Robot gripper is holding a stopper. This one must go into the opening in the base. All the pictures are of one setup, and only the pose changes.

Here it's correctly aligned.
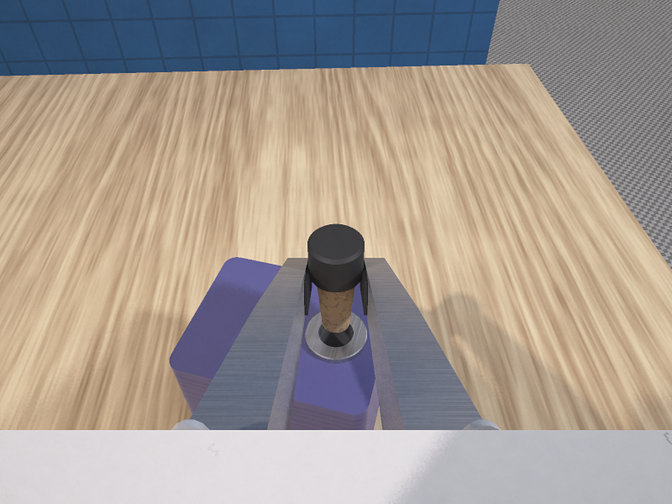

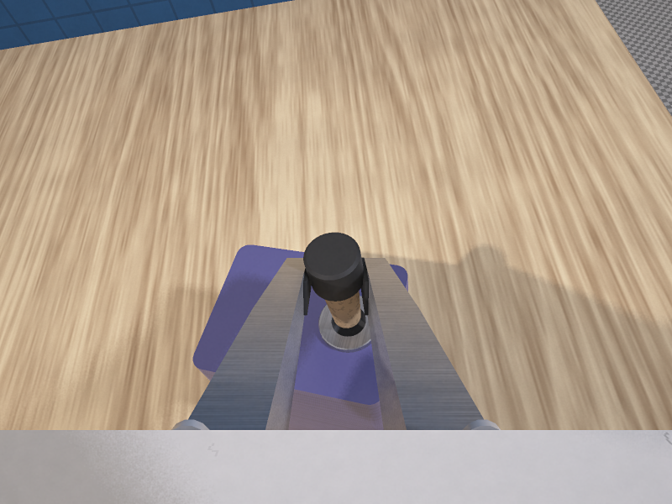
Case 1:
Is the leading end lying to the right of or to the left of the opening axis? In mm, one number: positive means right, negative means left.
0

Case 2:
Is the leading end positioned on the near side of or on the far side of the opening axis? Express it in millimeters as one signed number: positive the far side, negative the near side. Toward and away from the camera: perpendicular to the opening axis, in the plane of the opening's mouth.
0

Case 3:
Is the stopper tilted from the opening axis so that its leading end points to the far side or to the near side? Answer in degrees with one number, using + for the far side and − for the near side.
0
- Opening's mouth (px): (348, 320)

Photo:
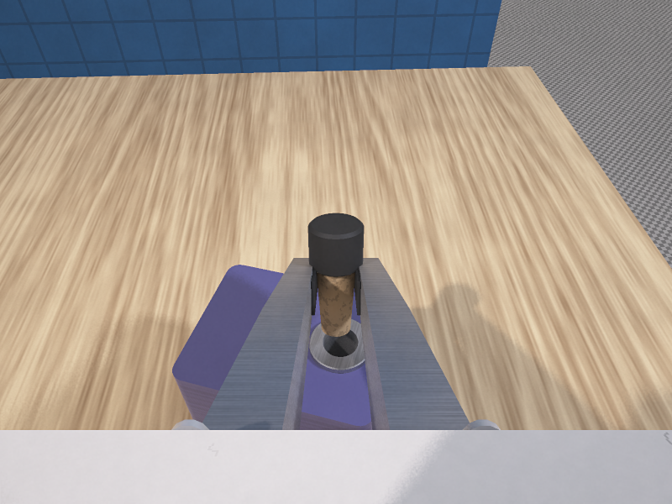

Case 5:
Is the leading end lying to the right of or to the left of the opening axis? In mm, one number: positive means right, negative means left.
-2

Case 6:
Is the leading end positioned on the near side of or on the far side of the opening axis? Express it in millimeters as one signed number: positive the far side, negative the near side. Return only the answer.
-1

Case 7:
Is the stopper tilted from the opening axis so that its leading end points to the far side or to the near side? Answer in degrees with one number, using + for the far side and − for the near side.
-17
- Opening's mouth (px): (340, 341)

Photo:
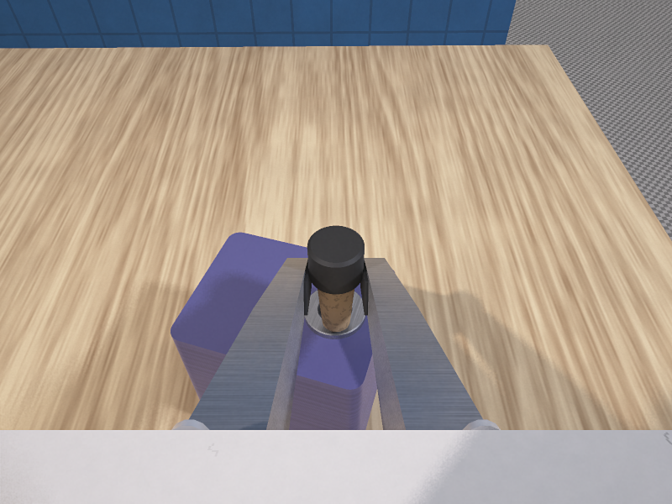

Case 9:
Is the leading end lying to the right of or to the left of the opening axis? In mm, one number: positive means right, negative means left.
0

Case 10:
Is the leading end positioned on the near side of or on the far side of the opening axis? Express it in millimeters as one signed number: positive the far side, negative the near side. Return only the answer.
-6

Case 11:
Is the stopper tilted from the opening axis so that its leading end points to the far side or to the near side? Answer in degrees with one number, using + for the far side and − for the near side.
0
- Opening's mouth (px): (334, 308)

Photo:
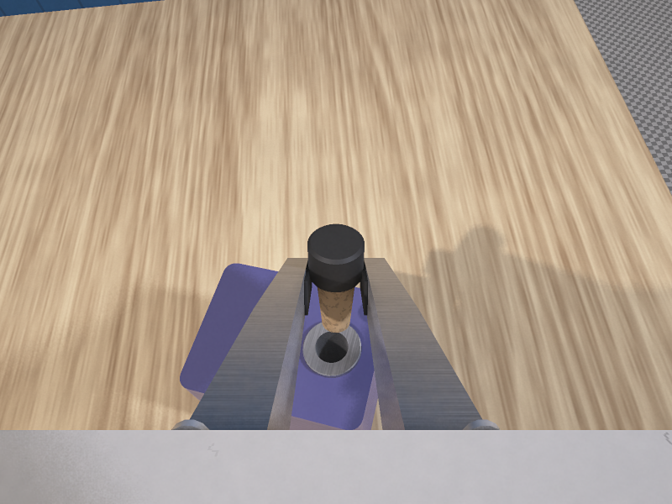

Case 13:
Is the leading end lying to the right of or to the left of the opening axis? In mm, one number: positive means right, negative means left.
3

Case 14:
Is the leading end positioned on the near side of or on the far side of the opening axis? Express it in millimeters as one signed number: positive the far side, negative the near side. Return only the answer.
2

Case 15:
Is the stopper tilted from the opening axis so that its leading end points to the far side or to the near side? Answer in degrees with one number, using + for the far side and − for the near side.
-13
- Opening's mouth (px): (331, 346)

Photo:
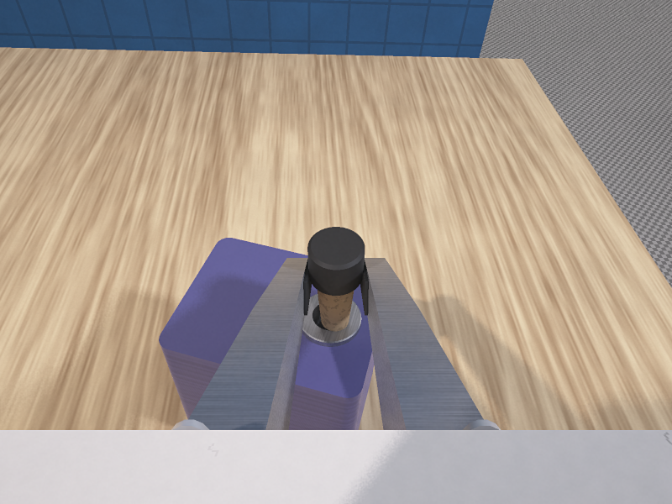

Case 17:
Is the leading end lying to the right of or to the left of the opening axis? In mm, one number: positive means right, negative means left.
2

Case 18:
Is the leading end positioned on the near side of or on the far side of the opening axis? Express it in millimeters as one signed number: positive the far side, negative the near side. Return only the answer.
-2

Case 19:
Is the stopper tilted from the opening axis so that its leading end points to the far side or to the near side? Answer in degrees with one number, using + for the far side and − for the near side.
3
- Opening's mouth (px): (330, 315)

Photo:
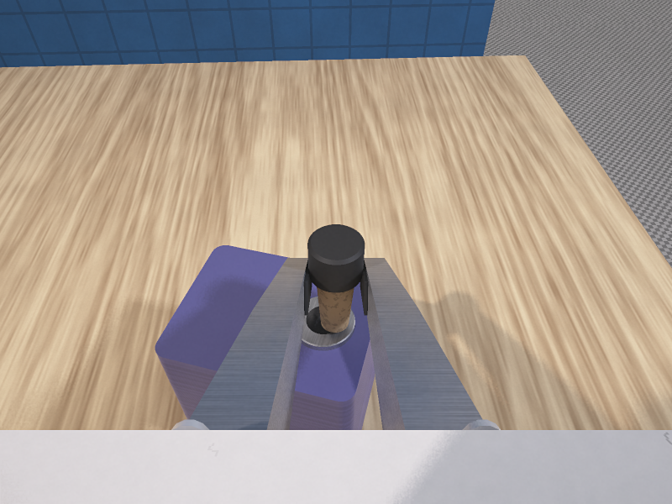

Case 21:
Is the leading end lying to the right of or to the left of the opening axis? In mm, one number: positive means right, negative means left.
4

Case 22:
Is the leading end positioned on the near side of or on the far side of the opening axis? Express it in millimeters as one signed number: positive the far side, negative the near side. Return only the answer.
-2

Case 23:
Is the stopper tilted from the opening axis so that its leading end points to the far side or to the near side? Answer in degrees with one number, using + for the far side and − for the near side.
0
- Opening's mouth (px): (323, 319)

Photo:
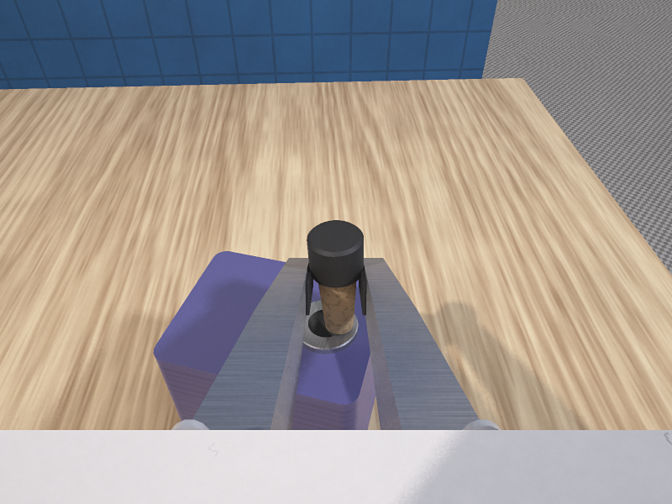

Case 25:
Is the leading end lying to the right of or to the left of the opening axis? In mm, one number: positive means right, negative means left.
5

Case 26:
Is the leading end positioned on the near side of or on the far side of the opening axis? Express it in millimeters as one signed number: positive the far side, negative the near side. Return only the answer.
-1

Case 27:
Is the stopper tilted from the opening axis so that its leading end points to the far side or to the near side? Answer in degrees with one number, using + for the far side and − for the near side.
-2
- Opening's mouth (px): (326, 322)
